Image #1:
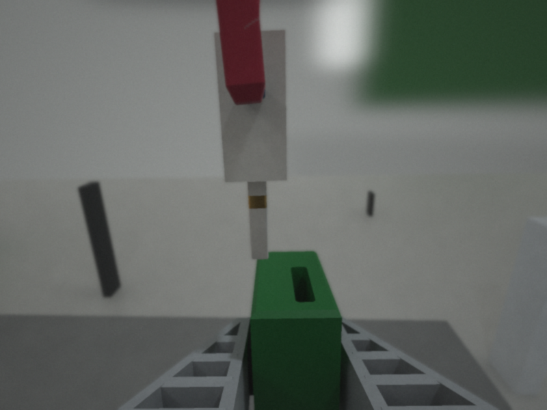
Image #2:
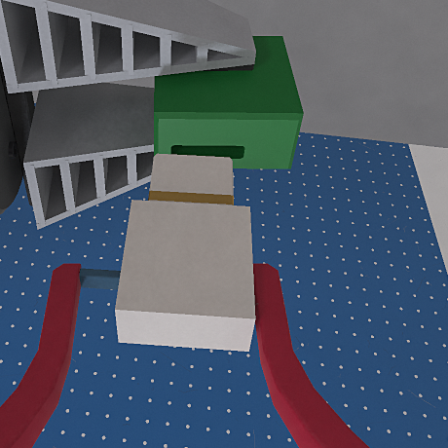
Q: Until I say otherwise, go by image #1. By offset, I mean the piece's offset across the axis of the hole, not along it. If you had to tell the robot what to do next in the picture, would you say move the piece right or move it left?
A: I'd say move it right.
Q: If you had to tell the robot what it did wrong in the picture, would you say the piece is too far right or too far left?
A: I'd say it's too far left.
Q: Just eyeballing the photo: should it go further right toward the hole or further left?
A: It should go further right.
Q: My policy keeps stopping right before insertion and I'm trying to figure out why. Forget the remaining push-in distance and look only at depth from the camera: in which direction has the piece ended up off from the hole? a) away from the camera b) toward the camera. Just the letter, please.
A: b
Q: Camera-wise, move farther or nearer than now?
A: Farther
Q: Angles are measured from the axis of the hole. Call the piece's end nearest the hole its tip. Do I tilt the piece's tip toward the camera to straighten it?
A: Yes.
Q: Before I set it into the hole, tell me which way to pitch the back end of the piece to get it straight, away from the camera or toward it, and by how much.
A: Away from the camera by 4°
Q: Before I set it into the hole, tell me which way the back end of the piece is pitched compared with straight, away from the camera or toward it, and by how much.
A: Toward the camera by 4°
